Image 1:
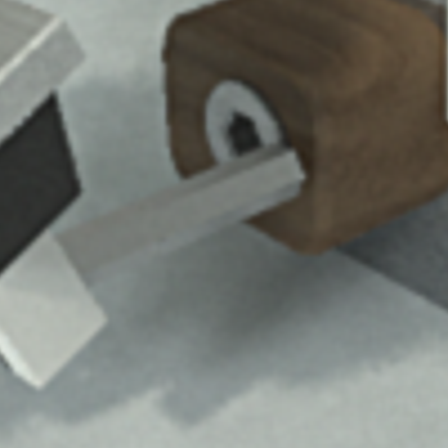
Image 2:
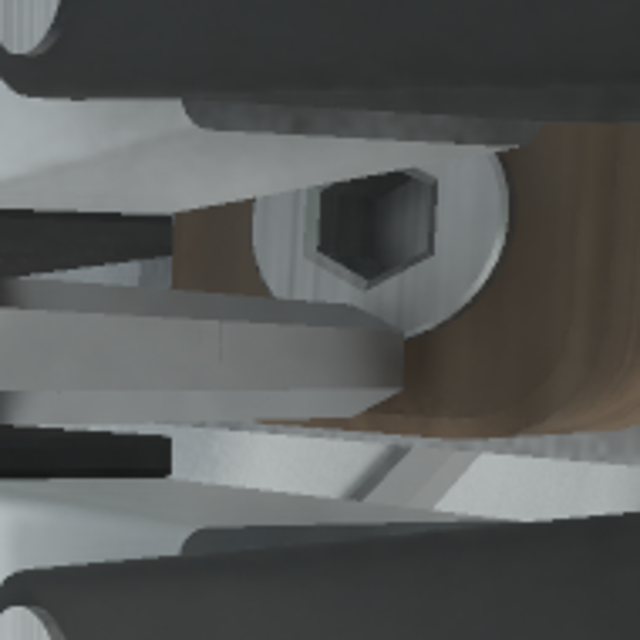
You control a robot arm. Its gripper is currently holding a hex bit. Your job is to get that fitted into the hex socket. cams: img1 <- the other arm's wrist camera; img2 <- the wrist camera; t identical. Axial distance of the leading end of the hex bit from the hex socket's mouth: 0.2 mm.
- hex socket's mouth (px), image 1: [243, 141]
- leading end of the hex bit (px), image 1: [288, 167]
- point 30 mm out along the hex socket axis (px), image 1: [84, 207]
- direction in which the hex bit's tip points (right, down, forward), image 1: [0.76, -0.38, 0.52]
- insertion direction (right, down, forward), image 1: [0.76, -0.38, 0.52]
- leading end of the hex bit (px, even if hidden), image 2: [354, 360]
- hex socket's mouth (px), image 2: [368, 219]
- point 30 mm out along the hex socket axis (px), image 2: [157, 182]
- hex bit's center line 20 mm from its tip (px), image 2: [222, 357]
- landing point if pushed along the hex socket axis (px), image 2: [355, 360]
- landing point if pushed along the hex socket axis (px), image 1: [288, 167]

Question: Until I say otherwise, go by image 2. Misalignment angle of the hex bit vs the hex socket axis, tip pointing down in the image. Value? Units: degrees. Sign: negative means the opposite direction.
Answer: 0

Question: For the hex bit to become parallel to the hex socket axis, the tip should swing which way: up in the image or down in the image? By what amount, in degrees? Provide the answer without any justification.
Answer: 0°

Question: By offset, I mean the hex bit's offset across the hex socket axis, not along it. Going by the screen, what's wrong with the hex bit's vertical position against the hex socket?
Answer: It's low

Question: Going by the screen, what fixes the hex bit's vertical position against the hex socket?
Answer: Bring it higher

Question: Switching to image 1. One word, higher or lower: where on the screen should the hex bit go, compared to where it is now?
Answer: higher

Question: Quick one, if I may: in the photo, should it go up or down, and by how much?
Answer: Up, 6 mm
